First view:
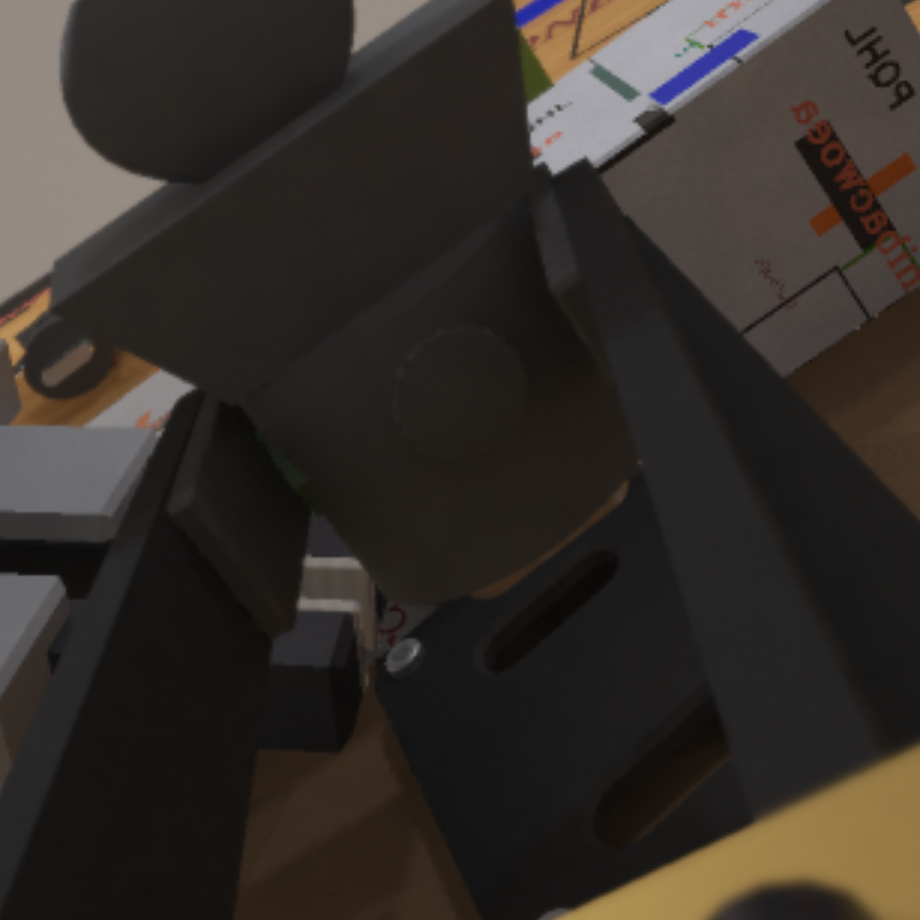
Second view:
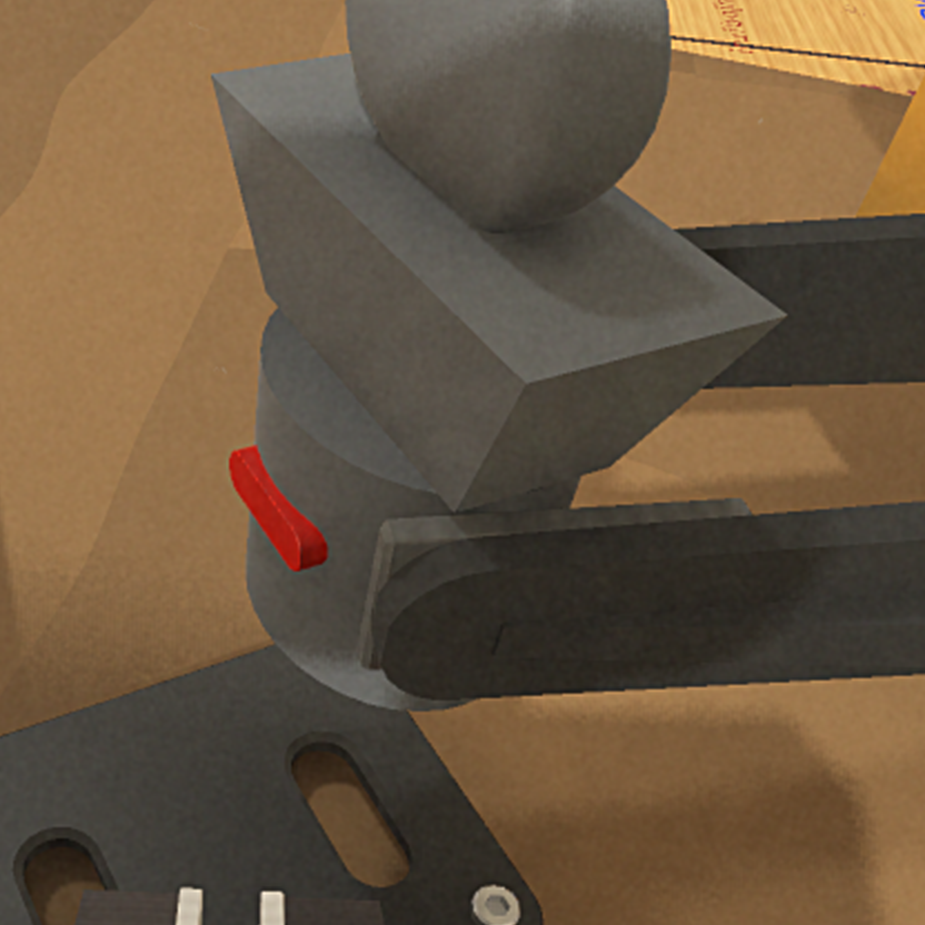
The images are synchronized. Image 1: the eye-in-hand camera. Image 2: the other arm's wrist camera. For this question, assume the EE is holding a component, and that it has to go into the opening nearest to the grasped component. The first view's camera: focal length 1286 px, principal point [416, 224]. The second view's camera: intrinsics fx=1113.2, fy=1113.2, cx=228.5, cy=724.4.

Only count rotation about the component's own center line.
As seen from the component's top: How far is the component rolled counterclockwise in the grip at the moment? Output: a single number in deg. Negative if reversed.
+17
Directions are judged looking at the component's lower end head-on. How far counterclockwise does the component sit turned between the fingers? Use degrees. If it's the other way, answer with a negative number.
-17
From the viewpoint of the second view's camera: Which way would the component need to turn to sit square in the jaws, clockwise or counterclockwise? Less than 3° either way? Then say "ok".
clockwise
